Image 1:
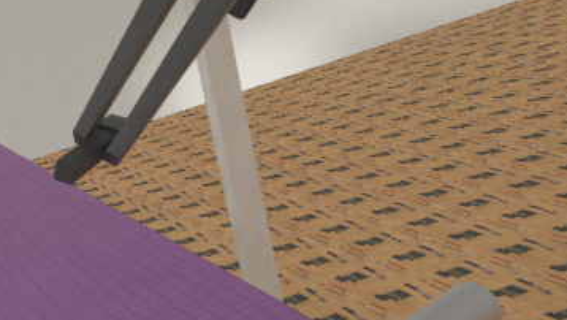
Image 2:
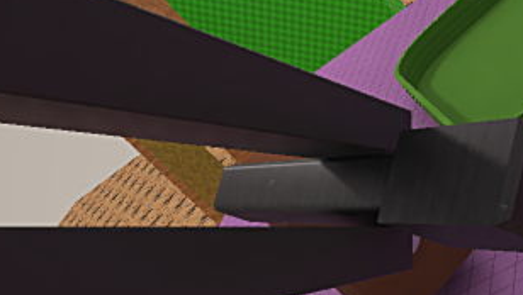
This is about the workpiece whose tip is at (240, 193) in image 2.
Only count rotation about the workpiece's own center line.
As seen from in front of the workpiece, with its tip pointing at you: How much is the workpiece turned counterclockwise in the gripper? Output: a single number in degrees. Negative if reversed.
16
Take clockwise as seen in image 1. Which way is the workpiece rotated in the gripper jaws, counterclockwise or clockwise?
counterclockwise
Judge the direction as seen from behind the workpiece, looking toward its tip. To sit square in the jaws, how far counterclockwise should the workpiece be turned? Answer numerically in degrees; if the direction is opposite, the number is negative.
16
